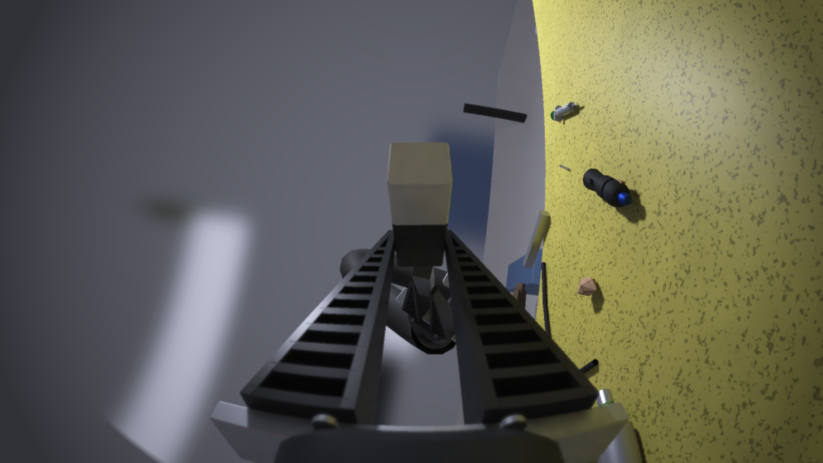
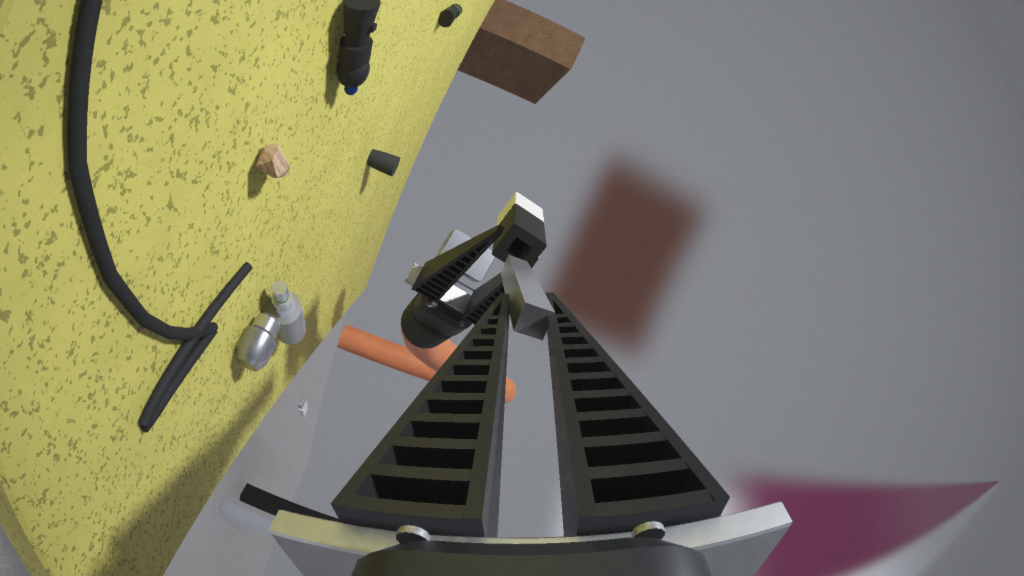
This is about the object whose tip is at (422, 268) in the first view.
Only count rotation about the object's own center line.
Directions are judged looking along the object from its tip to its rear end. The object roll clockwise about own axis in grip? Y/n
no
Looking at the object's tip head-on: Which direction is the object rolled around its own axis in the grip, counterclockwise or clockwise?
counterclockwise
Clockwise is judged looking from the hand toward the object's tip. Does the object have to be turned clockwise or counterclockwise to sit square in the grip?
counterclockwise
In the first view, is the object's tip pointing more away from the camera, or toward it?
toward
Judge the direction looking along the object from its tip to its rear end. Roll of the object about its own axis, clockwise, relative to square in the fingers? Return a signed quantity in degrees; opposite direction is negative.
-23
